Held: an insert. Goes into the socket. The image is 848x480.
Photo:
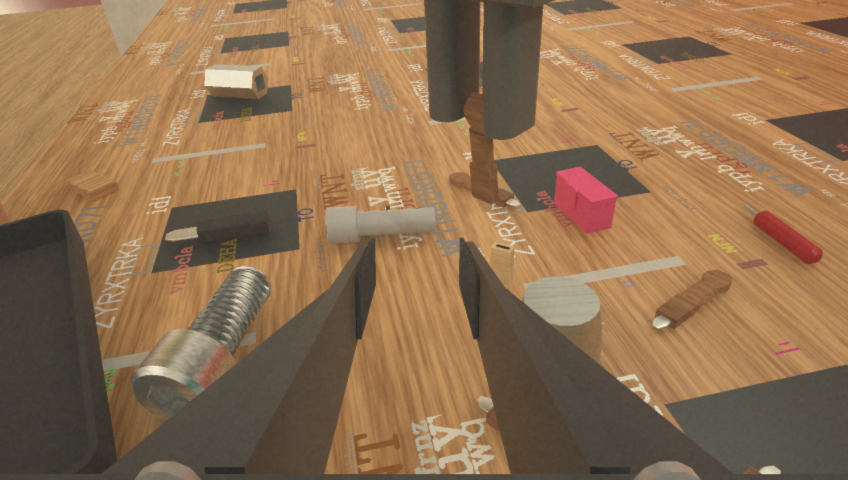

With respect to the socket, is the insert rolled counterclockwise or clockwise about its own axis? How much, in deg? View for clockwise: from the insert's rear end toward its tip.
Unclear from this view: somewhere between 31° clockwise and 0°. I'd look again from closer, or from another side.
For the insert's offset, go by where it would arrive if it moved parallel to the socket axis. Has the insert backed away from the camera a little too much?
No
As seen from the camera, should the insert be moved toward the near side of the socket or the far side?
far
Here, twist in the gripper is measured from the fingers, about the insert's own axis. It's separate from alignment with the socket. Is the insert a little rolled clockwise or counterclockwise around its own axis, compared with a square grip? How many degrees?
Can't tell exactly from this view: somewhere between 4° clockwise and 27° counterclockwise. I'd look again from closer, or from another side.
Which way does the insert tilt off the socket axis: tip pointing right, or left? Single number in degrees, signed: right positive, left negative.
4
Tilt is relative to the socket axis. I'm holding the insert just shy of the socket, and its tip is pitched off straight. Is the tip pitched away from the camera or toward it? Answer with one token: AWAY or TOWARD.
AWAY
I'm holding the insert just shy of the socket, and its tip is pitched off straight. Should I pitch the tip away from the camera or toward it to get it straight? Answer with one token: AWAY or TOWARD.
TOWARD
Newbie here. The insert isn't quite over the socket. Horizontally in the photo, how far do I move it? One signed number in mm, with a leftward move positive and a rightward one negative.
-7.2 mm
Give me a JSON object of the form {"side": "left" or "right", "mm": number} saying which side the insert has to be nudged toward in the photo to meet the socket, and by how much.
{"side": "right", "mm": 7.2}
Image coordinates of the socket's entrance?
[502, 246]
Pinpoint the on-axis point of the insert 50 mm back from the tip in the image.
[478, 99]
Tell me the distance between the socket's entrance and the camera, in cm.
23.9 cm
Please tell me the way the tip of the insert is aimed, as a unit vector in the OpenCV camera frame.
[0.14, 0.72, 0.68]
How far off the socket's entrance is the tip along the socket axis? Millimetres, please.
21.1 mm
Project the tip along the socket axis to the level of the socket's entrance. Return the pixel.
[485, 253]
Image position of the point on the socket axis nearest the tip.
[504, 205]
